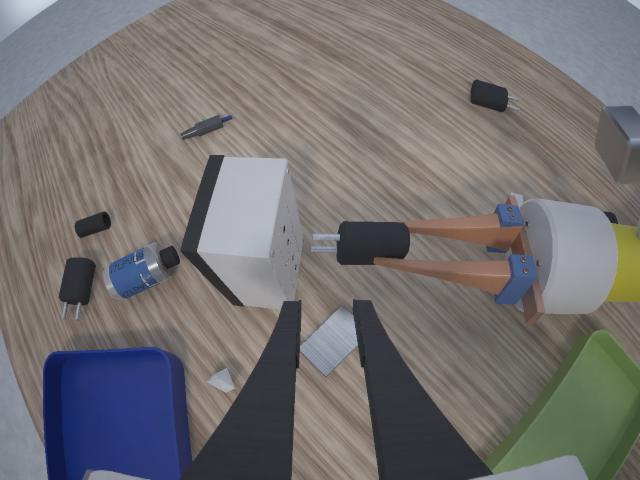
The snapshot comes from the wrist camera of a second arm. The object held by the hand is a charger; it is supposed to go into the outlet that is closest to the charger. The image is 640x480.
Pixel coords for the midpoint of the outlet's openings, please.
(286, 235)
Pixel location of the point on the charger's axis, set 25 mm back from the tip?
(349, 243)
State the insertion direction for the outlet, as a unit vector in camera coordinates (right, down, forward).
[-0.99, -0.08, 0.09]
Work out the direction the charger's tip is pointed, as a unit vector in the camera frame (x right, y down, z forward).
[-1.00, -0.01, -0.07]
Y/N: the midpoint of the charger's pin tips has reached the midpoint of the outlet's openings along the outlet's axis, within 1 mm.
no
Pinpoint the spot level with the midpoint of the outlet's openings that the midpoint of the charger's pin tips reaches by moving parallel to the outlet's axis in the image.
(284, 241)
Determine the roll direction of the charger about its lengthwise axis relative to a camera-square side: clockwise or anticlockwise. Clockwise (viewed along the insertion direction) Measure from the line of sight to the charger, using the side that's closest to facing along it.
clockwise
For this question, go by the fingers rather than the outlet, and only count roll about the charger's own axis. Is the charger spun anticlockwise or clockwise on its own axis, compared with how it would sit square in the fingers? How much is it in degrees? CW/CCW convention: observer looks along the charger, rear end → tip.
12° anticlockwise
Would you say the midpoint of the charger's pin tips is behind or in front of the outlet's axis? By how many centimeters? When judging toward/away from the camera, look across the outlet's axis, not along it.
Can't tell exactly from this view: somewhere between 0.90 cm in front and 0.60 cm behind. I'd look again from closer, or from another side.
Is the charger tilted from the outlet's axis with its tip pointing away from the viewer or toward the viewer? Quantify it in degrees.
9° toward
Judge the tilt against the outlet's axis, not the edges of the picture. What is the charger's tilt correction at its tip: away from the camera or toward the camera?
The tip needs 9° away from the camera.
